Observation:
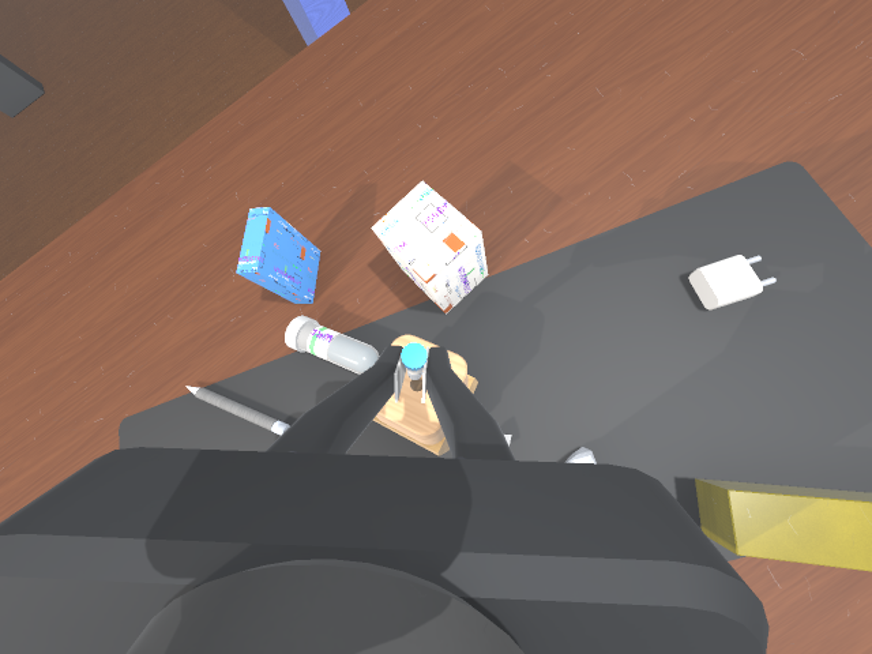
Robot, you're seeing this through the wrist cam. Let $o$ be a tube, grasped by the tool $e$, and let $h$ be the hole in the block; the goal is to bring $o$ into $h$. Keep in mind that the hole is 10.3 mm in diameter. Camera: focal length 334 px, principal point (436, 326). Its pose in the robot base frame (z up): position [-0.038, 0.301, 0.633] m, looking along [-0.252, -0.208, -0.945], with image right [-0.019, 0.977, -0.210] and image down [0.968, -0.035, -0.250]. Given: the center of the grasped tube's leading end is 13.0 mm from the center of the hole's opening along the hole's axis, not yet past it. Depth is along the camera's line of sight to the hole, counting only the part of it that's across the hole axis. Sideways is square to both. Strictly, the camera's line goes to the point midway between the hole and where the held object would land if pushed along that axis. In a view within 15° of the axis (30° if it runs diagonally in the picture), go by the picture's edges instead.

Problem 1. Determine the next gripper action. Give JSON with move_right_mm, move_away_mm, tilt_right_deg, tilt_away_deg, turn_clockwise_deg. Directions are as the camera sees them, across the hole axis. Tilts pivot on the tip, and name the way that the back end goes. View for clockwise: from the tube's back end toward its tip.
{"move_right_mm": -0.8, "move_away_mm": -2.1, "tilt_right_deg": -2, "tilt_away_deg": 17, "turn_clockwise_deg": 0}
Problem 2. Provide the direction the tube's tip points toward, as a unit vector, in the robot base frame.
[-0.01, -0.27, -0.96]
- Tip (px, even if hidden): (415, 373)
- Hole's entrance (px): (417, 383)
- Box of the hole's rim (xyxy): [410, 376, 425, 391]
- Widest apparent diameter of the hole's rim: 16 px
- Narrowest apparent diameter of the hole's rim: 15 px
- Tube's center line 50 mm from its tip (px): (414, 362)
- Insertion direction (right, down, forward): [0.09, 0.49, 0.87]
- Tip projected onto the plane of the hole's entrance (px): (417, 380)
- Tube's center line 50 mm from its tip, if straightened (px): (400, 336)
